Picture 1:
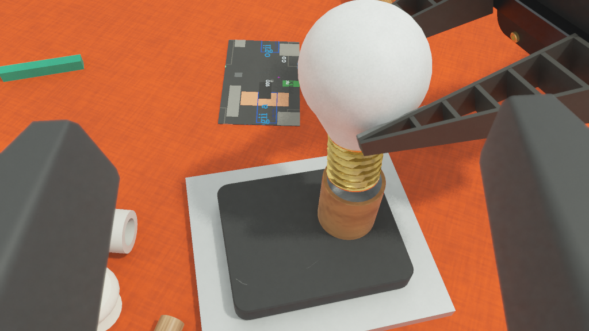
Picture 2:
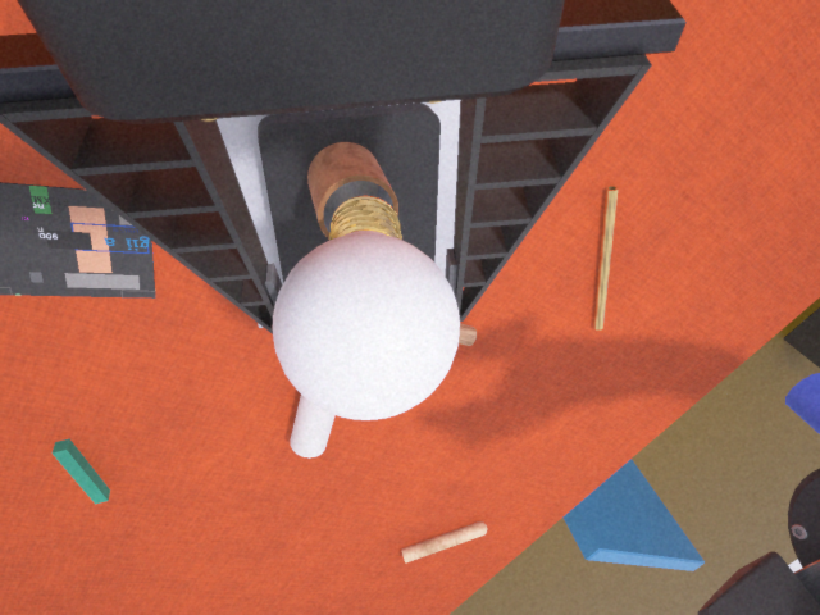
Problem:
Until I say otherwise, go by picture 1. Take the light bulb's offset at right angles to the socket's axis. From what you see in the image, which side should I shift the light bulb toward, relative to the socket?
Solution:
The right

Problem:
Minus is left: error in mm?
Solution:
-1.1 mm

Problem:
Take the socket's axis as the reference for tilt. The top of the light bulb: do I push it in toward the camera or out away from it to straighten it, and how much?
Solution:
In toward the camera, 10 degrees

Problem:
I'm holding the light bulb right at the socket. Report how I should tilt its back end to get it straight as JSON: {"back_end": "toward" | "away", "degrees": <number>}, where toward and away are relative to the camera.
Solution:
{"back_end": "toward", "degrees": 10}

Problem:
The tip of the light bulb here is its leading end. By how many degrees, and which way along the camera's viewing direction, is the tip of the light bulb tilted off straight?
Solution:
10° toward the camera

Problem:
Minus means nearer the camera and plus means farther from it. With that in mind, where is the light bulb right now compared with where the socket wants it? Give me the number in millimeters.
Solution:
-1.8 mm

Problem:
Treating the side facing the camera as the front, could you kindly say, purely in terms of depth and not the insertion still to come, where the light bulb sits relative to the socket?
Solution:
In front of it

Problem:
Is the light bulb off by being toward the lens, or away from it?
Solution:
Toward the lens, 1.8 mm.

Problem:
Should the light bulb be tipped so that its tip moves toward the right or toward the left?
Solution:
Its tip should move toward the left.
